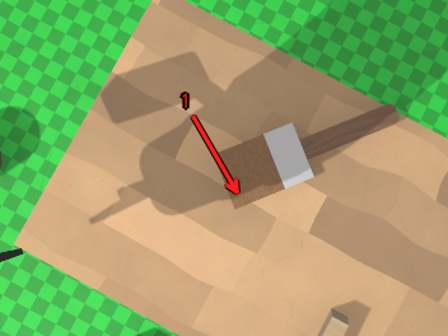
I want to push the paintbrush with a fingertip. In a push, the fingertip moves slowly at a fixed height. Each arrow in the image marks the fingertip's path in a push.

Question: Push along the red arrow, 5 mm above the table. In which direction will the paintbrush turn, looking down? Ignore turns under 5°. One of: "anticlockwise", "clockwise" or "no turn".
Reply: anticlockwise
